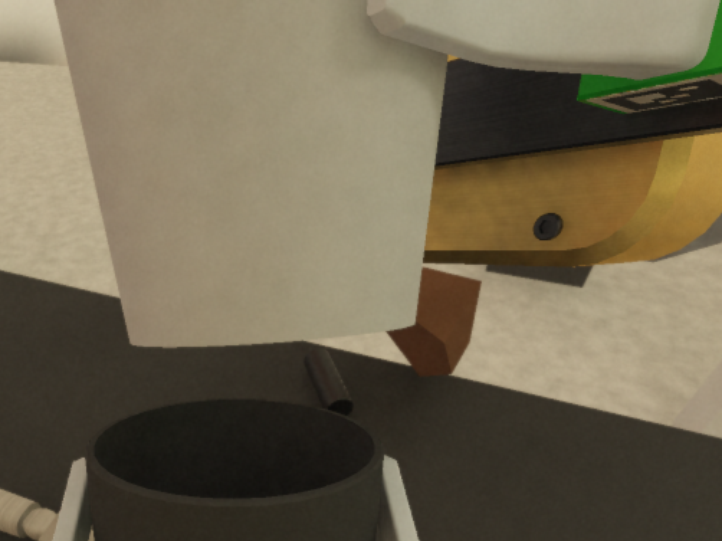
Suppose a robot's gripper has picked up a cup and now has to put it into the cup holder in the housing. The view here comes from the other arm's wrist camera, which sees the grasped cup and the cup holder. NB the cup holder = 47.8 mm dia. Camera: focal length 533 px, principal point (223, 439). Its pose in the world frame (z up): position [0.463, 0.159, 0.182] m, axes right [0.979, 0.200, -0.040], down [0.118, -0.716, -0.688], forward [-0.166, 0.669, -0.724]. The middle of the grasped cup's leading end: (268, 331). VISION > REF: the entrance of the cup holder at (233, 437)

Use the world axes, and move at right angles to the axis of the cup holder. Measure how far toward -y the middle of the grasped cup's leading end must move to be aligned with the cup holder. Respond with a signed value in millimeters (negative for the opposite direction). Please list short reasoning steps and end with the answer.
Move to the right ≈ -5.8 mm, along [0.99, 0.16, -0.01]
Move away from the viewer ≈ 1.0 mm, along [-0.15, 0.88, -0.44]
y: -5.8 × 0.16 + 1.0 × 0.88 = 0.0 mm
So: 0.0

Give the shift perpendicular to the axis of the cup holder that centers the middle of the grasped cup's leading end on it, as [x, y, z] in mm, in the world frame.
[-5.9, -0.1, -0.4]

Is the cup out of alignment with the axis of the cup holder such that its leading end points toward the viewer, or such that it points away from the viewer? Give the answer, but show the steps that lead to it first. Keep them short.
Leading end at (268, 331)
30 mm back along its center line: (258, 122)
If it were straight, that would be at (272, 116)
The difference has a component of 4.2 px away from the viewer
At about 1.52 px/mm, that's 4.2 / 1.52 = 2.8 mm
Its back end leans asin(2.8 / 30) = 5° that way, so its leading end points toward the viewer
So: Toward

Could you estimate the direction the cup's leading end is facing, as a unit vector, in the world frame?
[0.14, -0.51, -0.85]

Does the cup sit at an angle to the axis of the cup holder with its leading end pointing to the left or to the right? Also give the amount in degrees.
Right, 4 degrees

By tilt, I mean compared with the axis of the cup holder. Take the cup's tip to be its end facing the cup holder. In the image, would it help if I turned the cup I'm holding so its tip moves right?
No

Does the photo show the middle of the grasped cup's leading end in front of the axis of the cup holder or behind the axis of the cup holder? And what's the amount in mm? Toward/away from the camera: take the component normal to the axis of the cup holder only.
In front, 1.0 mm
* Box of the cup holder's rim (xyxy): [94, 400, 373, 498]
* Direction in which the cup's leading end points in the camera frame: [0.07, 0.96, 0.25]
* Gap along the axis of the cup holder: 18.5 mm
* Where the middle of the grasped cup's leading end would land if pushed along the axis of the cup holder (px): (267, 439)
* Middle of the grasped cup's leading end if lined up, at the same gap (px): (232, 330)
